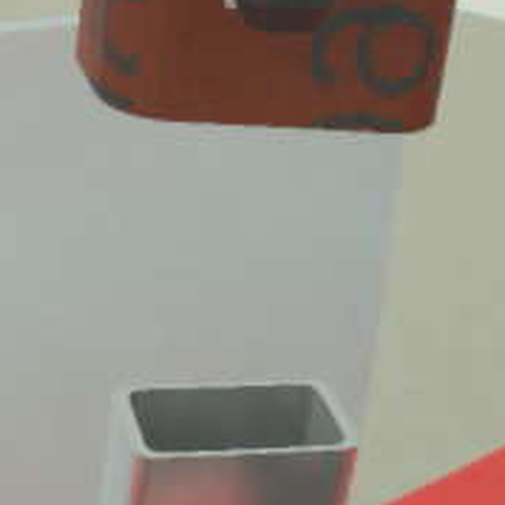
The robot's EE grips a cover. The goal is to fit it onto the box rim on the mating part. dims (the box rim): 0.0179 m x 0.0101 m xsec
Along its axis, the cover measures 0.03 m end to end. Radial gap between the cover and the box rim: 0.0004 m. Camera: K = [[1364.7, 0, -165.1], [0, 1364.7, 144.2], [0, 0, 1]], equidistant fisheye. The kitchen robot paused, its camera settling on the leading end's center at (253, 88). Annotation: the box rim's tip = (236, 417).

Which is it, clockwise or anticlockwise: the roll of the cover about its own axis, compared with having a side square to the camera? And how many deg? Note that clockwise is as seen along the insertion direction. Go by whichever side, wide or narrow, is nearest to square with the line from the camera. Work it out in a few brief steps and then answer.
Across its leading end, its midline runs from (84, 78) to (409, 98)
Square to the camera, that would run from (84, 61) to (422, 116)
So it's rolled about 19° anticlockwise
Final answer: Anticlockwise, 19 deg
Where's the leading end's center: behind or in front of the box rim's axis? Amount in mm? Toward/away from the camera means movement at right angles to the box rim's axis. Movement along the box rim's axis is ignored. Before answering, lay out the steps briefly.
Leading end at (253, 88), box rim at (236, 417)
Gap along the axis ≈ 26.3 mm
Pushed straight on, it lands at (210, 419)
Its miss has a component of 5.6 px toward the viewer
Scale that way ≈ 6.89 px/mm
Offset = 5.6 / 6.89 = 0.8 mm
Final answer: In front, 0.8 mm
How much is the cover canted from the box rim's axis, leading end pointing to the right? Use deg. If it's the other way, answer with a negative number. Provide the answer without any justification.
-3
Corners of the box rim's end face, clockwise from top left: (110, 386), (324, 379), (365, 447), (135, 458)
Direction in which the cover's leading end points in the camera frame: [-0.05, 0.93, 0.36]
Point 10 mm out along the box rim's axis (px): (254, 301)
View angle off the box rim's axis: 58 deg
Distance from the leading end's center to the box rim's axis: 2.1 mm
